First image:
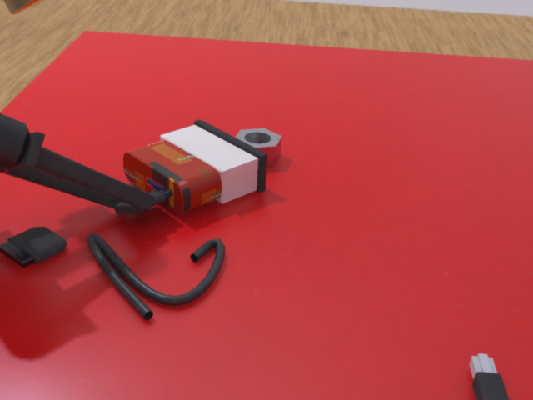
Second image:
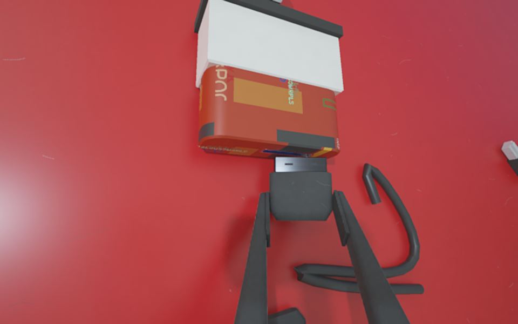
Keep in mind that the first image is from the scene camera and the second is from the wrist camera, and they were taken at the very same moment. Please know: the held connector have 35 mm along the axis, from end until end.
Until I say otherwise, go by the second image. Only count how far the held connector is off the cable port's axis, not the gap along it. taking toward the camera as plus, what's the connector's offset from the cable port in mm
-4.3 mm
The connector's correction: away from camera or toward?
Toward the camera.
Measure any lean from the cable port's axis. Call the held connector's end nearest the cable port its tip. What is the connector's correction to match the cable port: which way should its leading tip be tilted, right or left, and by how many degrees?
Left, 2 degrees
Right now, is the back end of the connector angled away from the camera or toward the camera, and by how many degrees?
Away from the camera, 4 degrees
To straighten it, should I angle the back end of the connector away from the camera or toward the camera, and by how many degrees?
Toward the camera, 4 degrees
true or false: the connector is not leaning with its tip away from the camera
true
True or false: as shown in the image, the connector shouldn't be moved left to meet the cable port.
False
